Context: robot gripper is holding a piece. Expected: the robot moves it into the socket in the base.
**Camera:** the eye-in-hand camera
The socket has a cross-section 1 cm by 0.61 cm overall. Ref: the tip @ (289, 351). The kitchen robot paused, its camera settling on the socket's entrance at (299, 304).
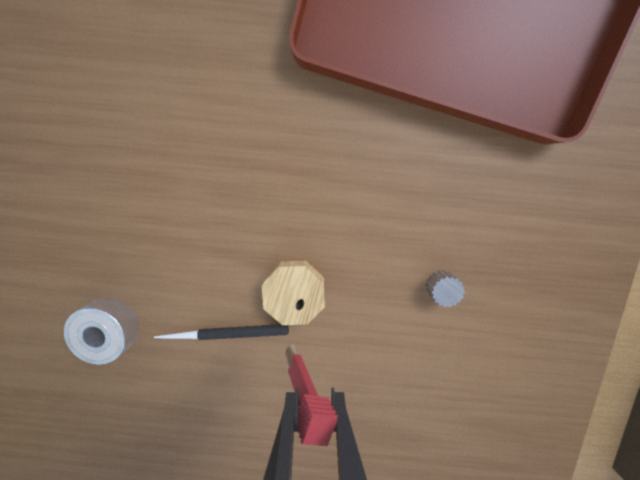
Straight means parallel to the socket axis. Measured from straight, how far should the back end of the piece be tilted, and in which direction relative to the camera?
4°, away from the camera

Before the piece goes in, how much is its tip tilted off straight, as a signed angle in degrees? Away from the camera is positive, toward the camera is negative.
+4°

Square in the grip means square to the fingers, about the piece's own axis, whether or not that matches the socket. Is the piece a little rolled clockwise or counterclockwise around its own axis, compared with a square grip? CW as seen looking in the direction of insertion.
clockwise

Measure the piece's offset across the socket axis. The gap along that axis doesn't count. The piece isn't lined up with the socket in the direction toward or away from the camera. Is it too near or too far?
Too far

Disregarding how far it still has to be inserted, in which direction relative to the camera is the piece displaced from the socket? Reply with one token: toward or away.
away

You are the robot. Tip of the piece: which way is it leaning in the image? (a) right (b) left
b

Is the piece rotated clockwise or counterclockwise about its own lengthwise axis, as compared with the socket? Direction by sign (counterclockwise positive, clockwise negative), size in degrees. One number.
1
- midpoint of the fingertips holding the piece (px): (315, 395)
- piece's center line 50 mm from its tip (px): (311, 408)
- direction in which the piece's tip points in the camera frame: [-0.26, -0.20, 0.94]
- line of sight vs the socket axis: 24°
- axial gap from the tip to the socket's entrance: 55.0 mm
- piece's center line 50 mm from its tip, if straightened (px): (277, 411)
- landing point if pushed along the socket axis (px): (297, 312)
